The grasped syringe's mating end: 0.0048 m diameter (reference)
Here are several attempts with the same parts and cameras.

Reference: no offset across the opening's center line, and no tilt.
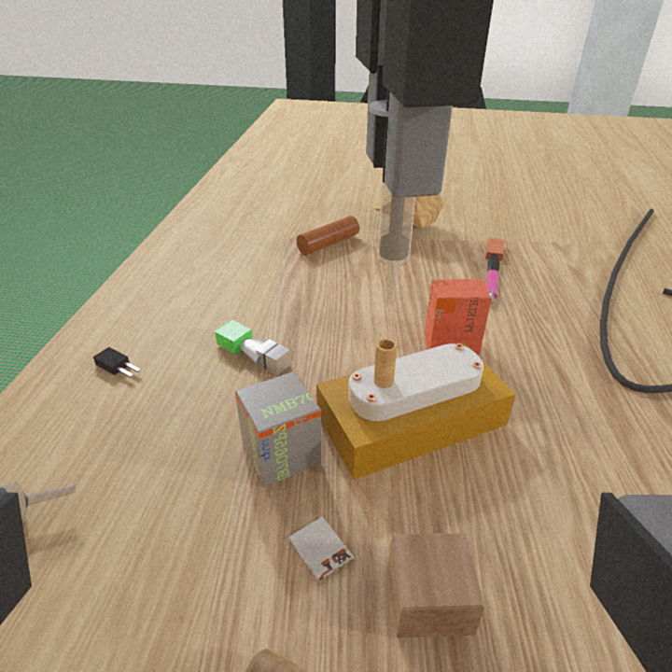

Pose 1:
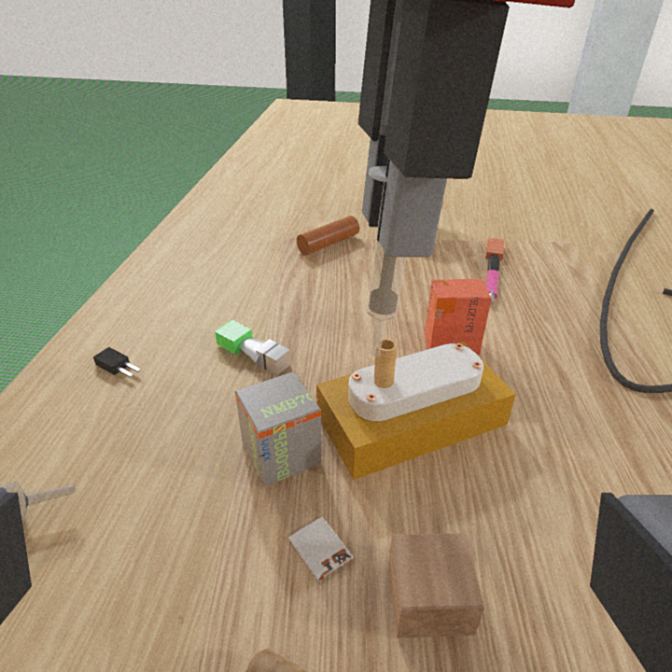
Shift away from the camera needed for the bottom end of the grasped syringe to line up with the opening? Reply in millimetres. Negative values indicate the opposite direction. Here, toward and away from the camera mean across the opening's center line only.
8
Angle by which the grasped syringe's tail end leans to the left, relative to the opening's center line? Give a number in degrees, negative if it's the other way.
-4
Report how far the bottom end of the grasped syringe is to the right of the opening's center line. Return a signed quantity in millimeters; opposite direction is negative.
-5
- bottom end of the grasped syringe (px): (375, 354)
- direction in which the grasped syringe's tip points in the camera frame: [-0.09, 0.84, 0.54]
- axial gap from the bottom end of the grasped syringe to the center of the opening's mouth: 0 mm

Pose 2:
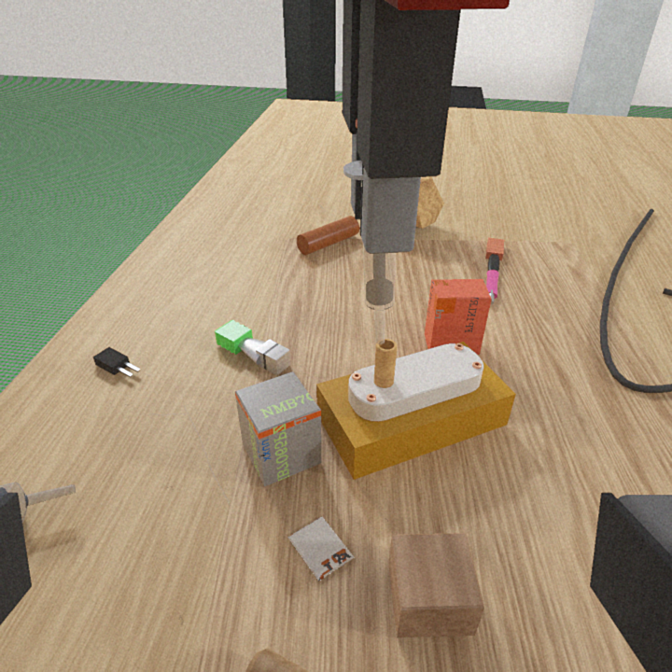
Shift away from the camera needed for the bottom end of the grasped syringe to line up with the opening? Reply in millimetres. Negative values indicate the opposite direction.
2
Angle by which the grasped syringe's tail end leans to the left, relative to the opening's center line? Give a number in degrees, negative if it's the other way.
3
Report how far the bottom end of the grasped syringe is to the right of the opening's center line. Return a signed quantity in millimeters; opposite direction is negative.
-3
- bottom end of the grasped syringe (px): (379, 341)
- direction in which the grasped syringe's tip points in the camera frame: [0.05, 0.79, 0.62]
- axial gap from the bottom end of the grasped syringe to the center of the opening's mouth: 3 mm

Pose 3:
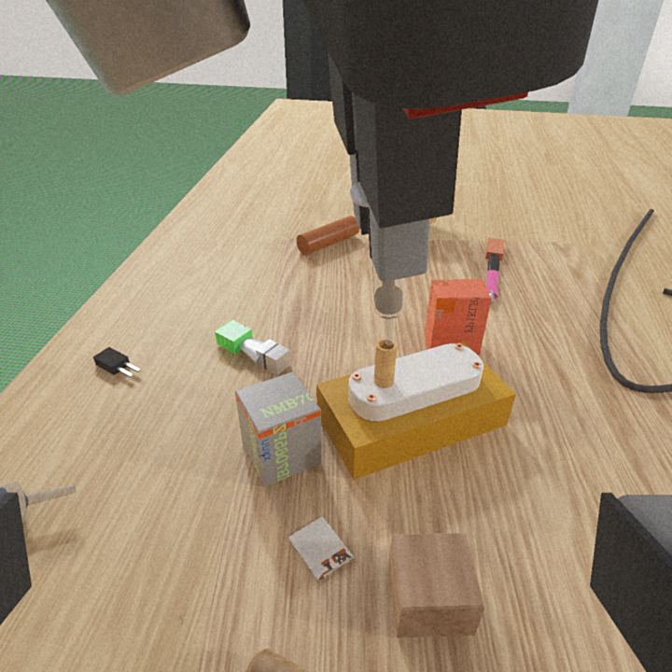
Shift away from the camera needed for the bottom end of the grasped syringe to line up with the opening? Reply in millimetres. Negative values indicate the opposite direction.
1
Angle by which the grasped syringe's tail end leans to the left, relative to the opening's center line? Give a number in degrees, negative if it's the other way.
4
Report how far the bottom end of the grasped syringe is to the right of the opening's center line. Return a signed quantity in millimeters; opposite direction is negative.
1
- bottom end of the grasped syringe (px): (389, 342)
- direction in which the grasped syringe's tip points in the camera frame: [0.08, 0.67, 0.74]
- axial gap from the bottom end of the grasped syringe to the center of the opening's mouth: 2 mm
